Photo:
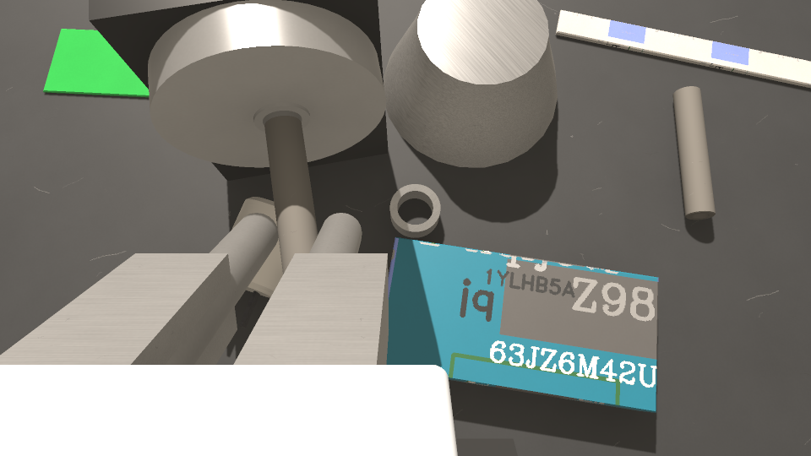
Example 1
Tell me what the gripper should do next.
It's lined up and straight, so push it straight in.
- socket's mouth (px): [282, 120]
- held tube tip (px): [283, 125]
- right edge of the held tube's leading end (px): [301, 123]
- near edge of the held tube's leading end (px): [281, 115]
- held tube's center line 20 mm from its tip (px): [289, 173]
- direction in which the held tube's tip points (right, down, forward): [-0.19, -0.94, 0.28]
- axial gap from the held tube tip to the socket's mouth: 2 mm
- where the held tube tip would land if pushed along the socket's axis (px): [282, 121]
